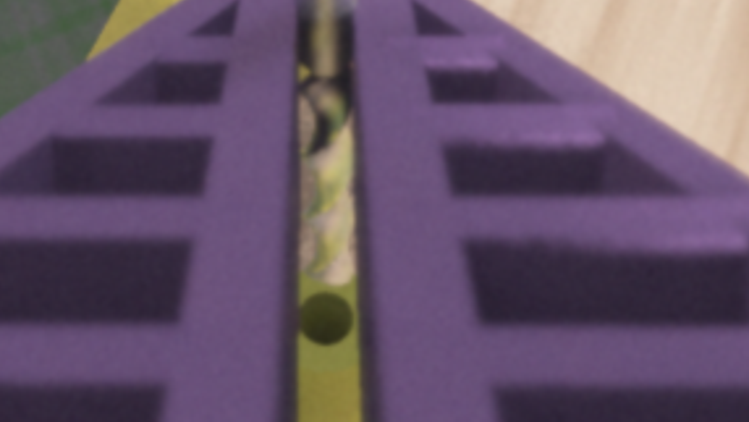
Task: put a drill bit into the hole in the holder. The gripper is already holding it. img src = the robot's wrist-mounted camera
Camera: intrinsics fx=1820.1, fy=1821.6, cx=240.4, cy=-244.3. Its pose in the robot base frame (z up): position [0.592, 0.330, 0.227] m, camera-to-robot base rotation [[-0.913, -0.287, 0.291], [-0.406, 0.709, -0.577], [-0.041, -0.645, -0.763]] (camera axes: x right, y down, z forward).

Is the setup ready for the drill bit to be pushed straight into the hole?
Yes. It's lined up and straight, so push it straight in.

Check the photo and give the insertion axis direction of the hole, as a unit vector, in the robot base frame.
[0.00, 0.00, -1.00]

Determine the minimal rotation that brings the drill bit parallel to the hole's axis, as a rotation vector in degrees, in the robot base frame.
[0, 0, 0]

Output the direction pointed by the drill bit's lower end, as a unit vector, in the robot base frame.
[0.00, -0.01, -1.00]

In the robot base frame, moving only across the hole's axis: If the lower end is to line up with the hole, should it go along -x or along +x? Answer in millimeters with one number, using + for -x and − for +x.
0
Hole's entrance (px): (325, 318)
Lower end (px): (327, 273)
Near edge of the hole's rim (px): (325, 345)
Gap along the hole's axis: 9 mm
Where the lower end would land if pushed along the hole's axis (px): (328, 323)
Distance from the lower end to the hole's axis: 0 mm
